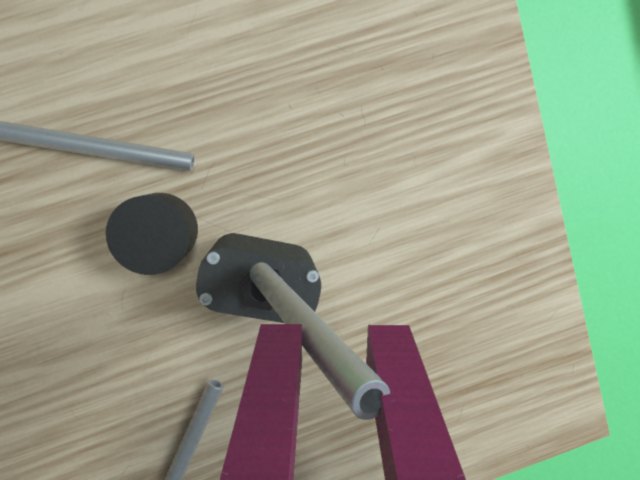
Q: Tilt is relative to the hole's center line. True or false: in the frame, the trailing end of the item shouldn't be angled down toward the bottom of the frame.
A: True
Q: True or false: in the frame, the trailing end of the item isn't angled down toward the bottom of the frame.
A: False
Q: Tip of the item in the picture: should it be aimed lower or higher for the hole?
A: lower
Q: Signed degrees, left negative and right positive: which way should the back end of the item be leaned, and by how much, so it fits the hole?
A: -15.0°
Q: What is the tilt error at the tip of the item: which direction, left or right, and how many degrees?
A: Left, 15.0°
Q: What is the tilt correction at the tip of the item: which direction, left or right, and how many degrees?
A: Right, 15.0°
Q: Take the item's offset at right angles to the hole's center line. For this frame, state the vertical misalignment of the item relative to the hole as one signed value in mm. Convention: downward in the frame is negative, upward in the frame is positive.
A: +9.0 mm
